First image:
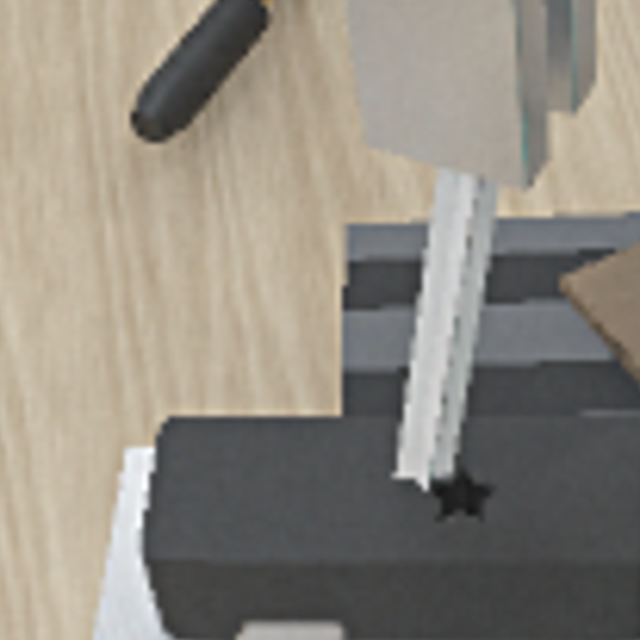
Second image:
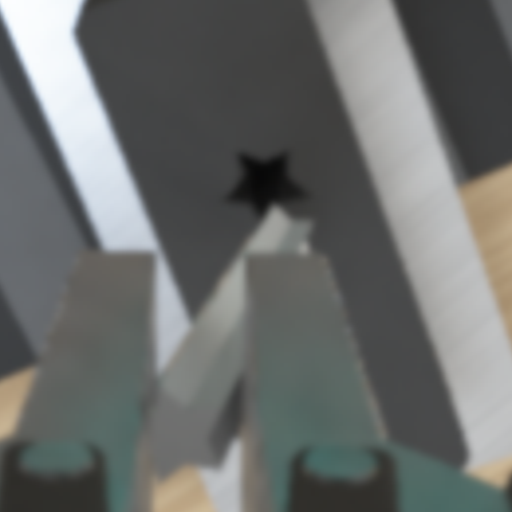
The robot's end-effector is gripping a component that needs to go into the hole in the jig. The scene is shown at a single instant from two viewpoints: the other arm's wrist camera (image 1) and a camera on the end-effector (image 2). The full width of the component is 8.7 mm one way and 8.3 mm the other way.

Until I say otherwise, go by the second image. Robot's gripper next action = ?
Swing the component's tail end 7° right and 8° to the far side, pivoting on its leading end. Turn it 22° counterclockwise, as seen from its tail end. Shift the component 1.7 mm left and 5.5 mm to the near side. Then slide it straight in.
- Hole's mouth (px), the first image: [462, 495]
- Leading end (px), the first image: [421, 468]
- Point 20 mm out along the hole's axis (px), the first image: [454, 407]
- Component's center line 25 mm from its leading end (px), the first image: [440, 344]
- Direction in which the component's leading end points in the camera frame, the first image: [-0.16, 0.64, 0.75]
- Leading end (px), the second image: [284, 239]
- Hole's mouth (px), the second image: [265, 185]
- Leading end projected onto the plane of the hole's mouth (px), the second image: [282, 223]
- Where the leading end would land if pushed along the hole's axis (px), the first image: [424, 496]
